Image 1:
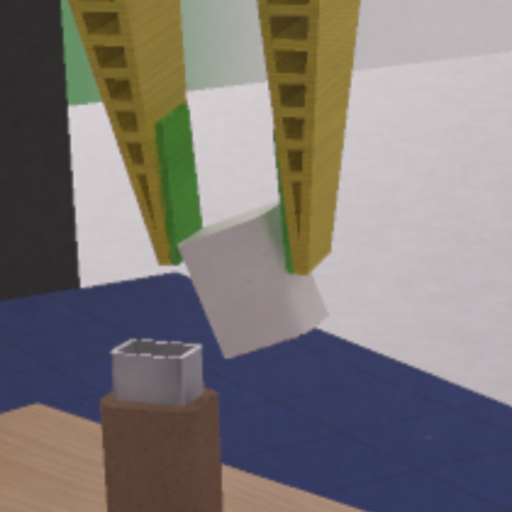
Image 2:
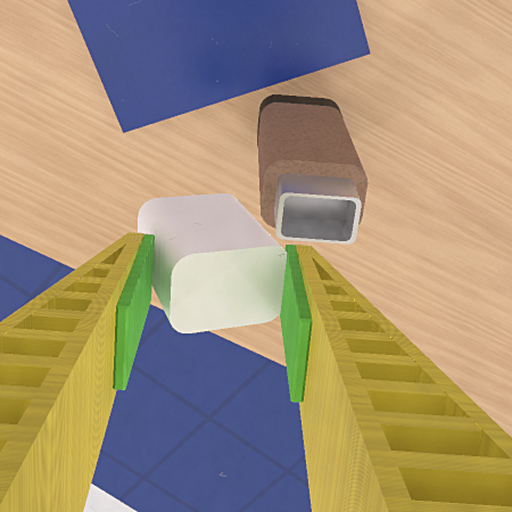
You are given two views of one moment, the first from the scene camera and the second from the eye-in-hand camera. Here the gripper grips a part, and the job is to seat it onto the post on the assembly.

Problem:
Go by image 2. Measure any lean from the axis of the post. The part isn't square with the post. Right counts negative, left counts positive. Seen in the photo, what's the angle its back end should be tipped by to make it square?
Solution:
21°
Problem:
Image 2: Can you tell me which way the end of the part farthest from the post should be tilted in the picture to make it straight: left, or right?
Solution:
Left
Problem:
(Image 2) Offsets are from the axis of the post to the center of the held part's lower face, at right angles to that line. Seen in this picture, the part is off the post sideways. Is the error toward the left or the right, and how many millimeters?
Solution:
Toward the left, 35.0 mm
